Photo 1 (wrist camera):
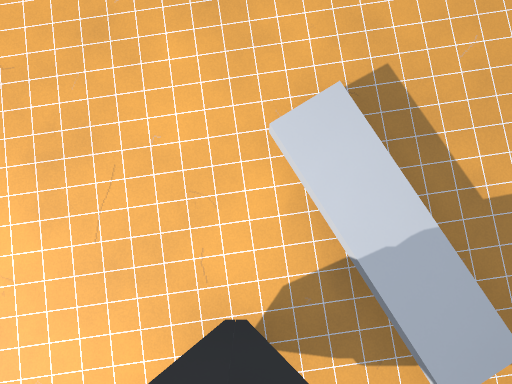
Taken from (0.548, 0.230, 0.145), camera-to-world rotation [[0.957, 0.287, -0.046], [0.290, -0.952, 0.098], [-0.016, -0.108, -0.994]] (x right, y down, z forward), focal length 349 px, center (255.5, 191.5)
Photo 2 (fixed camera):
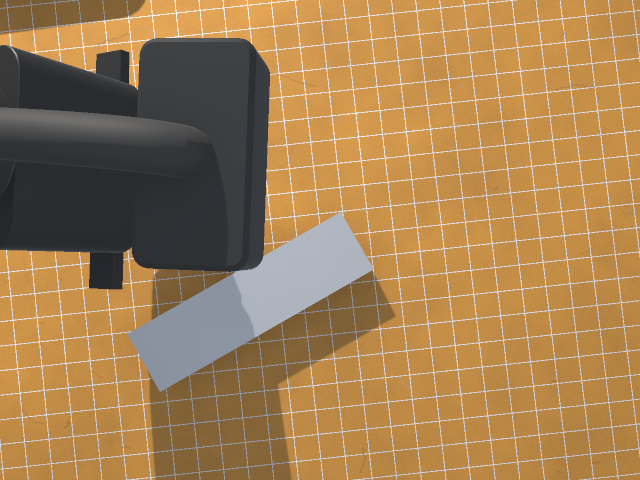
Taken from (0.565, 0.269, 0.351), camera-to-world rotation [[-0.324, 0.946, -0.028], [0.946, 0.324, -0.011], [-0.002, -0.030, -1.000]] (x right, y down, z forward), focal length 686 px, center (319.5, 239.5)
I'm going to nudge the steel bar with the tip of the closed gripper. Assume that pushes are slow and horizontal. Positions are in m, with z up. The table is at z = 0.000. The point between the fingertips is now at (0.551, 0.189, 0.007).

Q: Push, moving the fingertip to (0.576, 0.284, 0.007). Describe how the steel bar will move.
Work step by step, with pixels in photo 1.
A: The push goes from (236, 336) to (364, 121).
In photo 1, it goes mostly up.
The center of mass is at (386, 233).
The push's line passes left of the center of mass.
Pushing up, left of the center of mass, turns it clockwise.
Answer: It slides, and turns clockwise by about 30° (seen from above).

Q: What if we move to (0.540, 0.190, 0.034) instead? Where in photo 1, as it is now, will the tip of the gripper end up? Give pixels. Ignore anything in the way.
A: (197, 350)

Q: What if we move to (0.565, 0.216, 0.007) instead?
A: (291, 279)

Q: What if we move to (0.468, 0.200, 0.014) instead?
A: (32, 243)

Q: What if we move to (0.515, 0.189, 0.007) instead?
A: (146, 307)

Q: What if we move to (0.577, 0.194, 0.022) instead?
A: (312, 361)
